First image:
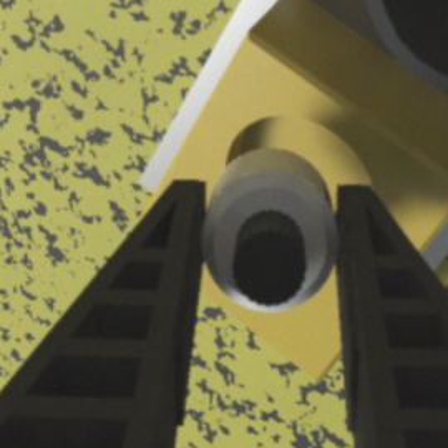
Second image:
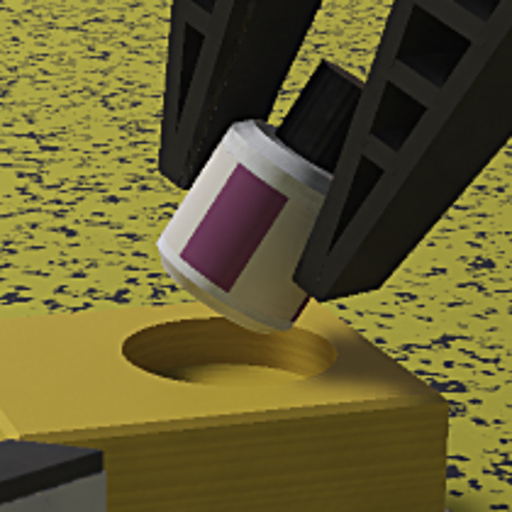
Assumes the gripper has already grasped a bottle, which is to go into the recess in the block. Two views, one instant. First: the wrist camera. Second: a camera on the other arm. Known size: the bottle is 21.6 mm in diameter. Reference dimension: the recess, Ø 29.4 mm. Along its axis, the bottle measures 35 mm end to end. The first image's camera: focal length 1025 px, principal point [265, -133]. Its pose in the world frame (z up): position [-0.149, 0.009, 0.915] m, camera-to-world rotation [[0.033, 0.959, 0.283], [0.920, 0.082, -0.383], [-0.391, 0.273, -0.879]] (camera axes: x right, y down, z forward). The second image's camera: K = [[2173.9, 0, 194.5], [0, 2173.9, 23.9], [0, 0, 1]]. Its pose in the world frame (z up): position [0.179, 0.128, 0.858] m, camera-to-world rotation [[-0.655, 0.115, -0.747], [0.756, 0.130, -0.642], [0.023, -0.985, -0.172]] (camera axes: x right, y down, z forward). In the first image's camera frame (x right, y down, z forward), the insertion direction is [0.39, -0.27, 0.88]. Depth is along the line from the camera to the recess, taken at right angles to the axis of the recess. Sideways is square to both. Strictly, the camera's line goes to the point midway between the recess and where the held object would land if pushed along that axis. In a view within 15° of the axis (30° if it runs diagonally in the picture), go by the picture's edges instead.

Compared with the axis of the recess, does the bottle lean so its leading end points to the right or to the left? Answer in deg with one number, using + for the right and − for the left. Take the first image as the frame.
-8
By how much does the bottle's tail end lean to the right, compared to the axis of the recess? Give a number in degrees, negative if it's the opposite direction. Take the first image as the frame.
+8
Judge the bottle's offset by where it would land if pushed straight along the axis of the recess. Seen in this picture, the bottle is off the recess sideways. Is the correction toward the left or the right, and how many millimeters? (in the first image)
Toward the right, 2.1 mm
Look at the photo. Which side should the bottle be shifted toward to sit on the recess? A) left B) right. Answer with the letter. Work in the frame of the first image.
B
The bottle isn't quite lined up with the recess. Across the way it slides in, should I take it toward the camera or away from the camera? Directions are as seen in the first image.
toward
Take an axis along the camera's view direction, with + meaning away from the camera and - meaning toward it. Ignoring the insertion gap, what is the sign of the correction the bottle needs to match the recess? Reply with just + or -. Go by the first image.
-
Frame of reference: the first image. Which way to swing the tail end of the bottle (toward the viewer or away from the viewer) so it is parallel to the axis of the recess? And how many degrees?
30° away
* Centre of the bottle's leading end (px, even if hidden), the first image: [270, 207]
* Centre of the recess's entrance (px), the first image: [298, 188]
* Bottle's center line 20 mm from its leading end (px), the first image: [270, 239]
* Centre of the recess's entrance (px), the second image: [229, 350]
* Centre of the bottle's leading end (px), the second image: [216, 296]
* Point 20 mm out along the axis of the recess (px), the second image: [233, 207]
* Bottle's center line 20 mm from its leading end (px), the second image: [295, 173]
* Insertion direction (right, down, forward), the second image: [-0.02, 0.98, 0.17]
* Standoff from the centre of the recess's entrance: 7.1 mm
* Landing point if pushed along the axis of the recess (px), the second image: [215, 346]
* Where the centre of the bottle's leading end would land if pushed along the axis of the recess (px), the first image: [285, 185]
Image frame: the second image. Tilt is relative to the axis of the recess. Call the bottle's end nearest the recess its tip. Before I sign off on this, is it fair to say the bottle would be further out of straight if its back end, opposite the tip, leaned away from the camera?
Yes
